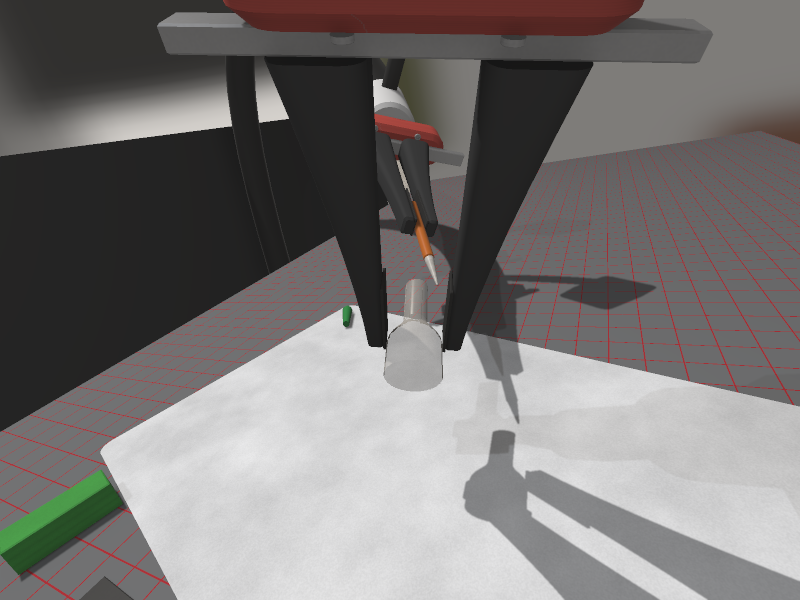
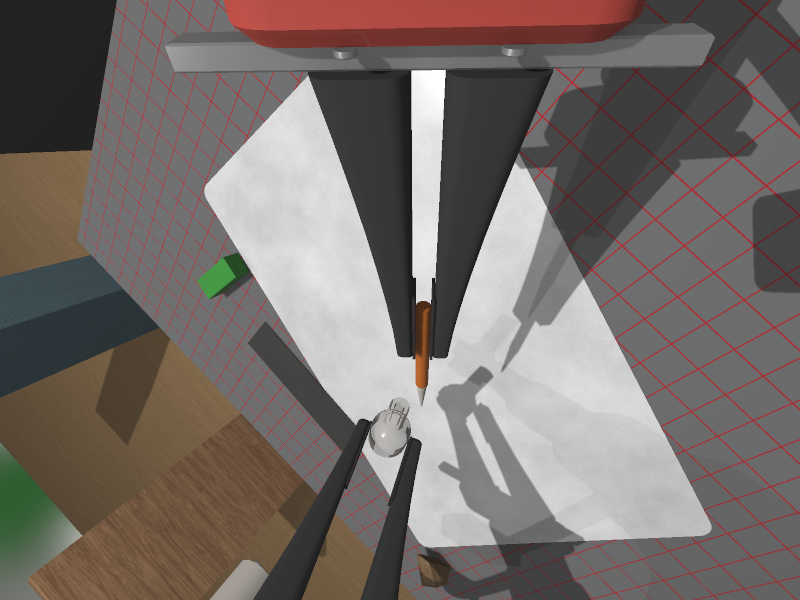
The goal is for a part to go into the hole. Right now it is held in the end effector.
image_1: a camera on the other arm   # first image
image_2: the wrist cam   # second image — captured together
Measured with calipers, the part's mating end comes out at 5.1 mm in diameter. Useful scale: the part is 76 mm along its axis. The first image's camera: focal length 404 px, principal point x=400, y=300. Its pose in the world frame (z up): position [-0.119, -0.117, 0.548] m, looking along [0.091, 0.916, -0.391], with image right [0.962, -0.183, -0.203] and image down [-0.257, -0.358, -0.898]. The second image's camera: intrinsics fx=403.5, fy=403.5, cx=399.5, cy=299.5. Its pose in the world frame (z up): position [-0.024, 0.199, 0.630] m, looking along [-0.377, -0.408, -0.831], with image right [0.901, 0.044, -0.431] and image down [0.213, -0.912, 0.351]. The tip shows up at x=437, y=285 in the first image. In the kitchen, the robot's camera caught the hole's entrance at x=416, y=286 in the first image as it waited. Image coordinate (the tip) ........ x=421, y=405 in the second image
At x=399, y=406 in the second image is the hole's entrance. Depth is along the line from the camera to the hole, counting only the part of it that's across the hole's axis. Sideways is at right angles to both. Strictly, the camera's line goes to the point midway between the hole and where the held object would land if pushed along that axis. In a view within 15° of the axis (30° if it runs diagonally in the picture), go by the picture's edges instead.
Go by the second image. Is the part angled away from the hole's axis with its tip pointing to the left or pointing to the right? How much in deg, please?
Right, 12°
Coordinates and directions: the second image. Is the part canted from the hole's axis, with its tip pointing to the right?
Yes
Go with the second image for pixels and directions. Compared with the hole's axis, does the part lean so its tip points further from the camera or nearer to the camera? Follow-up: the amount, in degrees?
Nearer, 2°
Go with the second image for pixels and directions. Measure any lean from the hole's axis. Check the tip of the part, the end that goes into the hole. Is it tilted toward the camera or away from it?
Toward the camera
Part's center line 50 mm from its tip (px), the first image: x=419, y=227
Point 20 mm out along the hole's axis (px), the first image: x=417, y=259
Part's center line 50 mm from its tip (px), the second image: x=422, y=347
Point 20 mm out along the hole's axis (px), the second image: x=405, y=391
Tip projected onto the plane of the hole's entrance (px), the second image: x=419, y=408
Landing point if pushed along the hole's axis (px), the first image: x=437, y=291
